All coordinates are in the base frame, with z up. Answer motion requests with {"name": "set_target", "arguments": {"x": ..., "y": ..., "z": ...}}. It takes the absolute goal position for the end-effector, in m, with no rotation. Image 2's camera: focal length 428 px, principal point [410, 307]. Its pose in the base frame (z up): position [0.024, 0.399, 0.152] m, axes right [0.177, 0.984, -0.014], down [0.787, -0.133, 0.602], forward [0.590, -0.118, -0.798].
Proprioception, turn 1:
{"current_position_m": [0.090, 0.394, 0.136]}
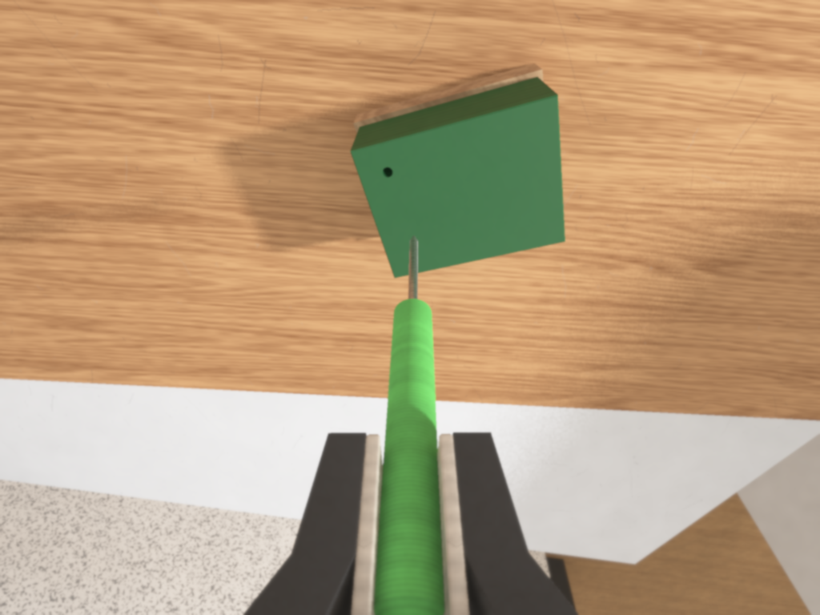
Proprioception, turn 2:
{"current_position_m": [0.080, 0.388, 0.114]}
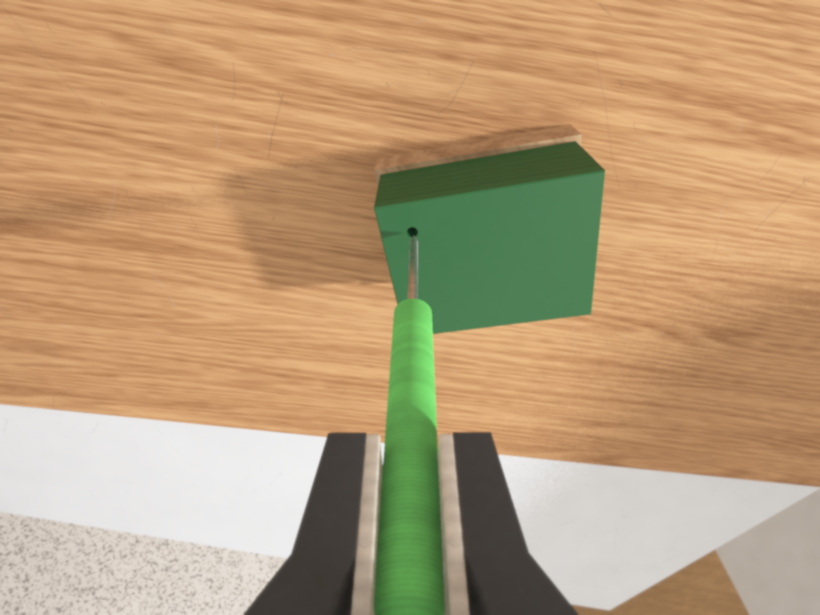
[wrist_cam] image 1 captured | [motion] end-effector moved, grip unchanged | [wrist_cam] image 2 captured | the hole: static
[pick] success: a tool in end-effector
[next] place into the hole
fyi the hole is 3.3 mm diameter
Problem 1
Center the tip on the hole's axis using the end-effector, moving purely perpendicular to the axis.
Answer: {"name": "set_target", "arguments": {"x": 0.080, "y": 0.388, "z": 0.114}}
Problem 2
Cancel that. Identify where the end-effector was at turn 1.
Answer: [0.090, 0.394, 0.136]
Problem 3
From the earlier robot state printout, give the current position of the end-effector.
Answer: [0.080, 0.388, 0.114]
